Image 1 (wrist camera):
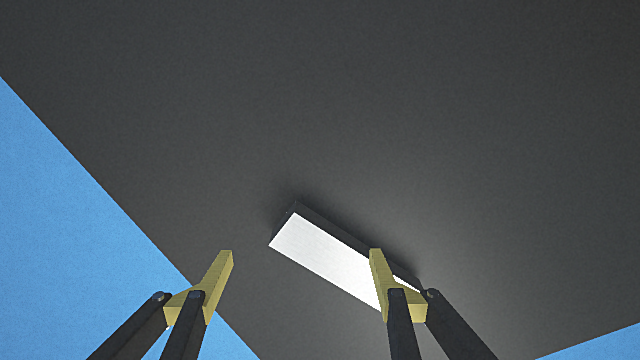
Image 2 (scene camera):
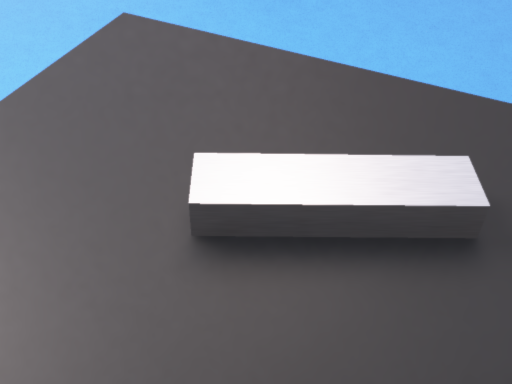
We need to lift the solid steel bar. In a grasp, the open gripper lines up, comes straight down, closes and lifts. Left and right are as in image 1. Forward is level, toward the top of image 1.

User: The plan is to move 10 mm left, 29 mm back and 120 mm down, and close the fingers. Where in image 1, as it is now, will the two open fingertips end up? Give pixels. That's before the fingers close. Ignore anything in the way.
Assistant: [258, 205] and [335, 204]

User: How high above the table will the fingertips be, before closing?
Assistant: 10 mm

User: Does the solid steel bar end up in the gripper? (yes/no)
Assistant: no

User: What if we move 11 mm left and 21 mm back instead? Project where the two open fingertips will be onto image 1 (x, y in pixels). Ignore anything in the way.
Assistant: [217, 289] and [347, 287]

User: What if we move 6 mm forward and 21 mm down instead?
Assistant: [240, 227] and [364, 226]

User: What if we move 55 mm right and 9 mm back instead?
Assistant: [335, 271] and [468, 269]

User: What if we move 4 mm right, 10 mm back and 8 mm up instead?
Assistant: [237, 282] and [377, 281]

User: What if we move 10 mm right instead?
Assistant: [251, 257] and [387, 256]

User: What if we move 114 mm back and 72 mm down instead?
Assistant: [267, 313] and [348, 312]

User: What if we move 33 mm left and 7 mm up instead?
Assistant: [163, 266] and [307, 265]

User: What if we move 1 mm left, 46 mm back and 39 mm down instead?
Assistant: [253, 278] and [355, 277]
